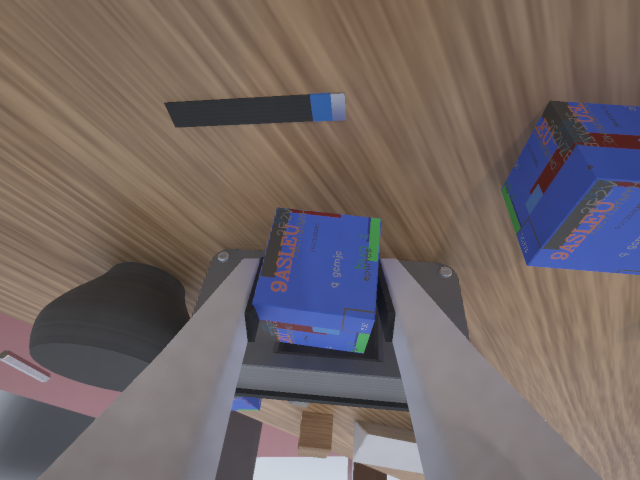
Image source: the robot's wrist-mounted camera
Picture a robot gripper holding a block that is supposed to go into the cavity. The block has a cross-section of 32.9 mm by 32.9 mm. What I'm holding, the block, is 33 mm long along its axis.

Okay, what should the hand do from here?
Swing the block's back end 7 degrees further from the camera, pivoting on its leading end. Twist it 3 degrees anticlockwise, as seen from its back end. Move the block 4 mm to the right and 3 mm further from the camera. Then slide it straight in.
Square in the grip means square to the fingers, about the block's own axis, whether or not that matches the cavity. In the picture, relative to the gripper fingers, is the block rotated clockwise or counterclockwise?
It's rotated clockwise.
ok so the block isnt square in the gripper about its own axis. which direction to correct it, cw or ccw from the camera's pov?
ccw
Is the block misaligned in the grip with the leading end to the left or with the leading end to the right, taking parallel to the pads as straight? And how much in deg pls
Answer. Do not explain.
Right, 1 degree
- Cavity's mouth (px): (331, 308)
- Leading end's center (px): (321, 302)
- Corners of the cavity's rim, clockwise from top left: (291, 267), (377, 273), (379, 357), (277, 349)
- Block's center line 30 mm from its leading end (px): (321, 262)
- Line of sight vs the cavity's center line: 29 degrees
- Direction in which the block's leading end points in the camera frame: [0.01, 0.54, 0.84]
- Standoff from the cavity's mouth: 10 mm
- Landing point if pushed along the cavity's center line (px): (321, 315)
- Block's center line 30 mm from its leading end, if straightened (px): (321, 251)
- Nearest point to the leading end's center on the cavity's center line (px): (331, 294)
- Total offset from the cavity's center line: 5 mm
